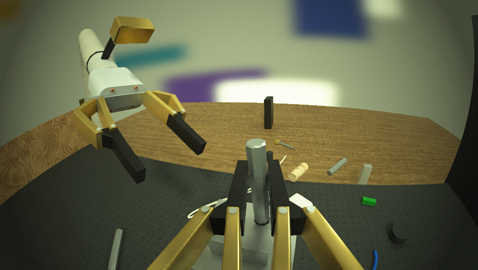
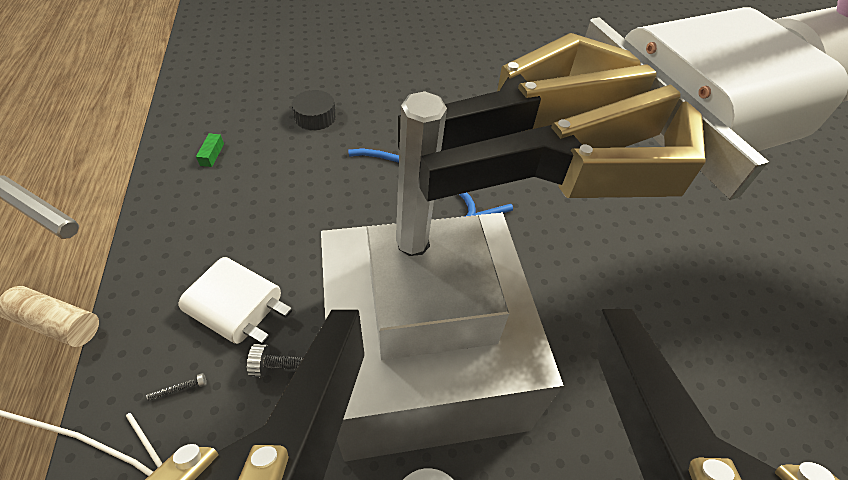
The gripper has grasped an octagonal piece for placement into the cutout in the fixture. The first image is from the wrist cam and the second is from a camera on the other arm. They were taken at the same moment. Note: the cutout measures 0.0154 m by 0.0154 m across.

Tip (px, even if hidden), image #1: (262,218)
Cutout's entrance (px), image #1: (261,219)
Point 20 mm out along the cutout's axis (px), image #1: (262,206)
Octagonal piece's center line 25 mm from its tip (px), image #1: (260,201)
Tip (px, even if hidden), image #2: (411,242)
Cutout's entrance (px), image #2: (413,242)
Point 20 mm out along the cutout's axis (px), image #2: (414,216)
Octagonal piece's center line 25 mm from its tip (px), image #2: (414,210)
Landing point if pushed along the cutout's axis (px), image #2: (411,242)
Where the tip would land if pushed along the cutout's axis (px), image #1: (262,218)
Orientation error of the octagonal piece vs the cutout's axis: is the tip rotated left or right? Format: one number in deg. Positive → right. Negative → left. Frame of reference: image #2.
-2
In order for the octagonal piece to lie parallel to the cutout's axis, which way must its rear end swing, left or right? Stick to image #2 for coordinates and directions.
Left
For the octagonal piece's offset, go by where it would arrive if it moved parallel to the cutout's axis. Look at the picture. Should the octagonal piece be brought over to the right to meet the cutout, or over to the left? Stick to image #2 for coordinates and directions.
right
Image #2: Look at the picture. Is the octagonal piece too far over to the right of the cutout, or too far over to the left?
left
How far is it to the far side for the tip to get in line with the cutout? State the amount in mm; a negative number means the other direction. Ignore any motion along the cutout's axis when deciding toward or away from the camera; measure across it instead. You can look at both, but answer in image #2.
0.1
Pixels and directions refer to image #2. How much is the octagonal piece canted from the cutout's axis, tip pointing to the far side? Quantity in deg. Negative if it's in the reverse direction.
4
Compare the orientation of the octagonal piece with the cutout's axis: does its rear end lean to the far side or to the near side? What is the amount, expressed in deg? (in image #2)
4 degrees to the near side
